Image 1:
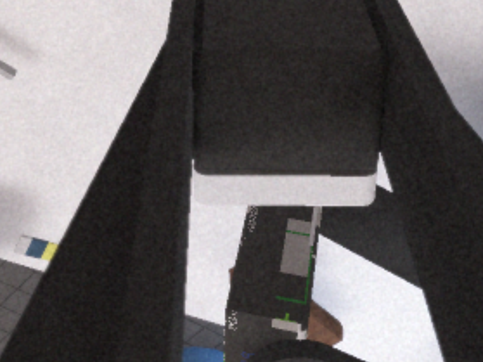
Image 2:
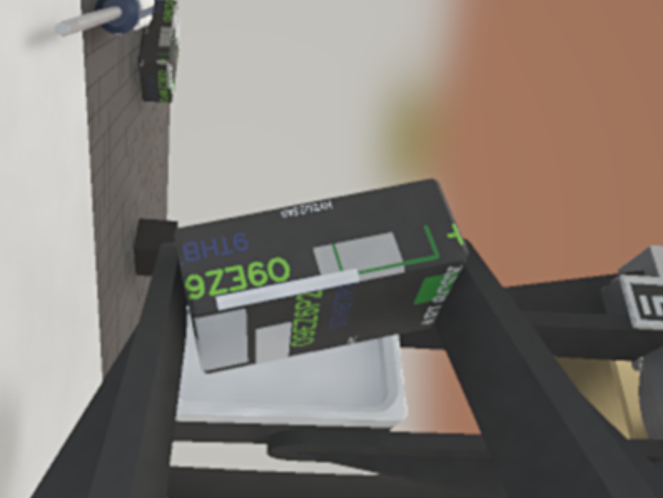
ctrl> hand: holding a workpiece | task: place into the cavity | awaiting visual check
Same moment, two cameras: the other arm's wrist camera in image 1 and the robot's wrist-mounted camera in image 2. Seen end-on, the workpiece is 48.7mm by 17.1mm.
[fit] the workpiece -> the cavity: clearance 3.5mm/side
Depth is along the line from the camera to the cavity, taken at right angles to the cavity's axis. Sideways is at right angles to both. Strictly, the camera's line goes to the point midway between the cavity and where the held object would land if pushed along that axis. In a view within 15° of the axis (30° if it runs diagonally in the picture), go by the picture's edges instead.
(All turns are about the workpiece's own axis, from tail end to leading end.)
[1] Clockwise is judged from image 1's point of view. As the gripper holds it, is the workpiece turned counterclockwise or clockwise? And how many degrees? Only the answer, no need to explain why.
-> clockwise, 12 deg

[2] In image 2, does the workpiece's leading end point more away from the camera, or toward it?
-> away
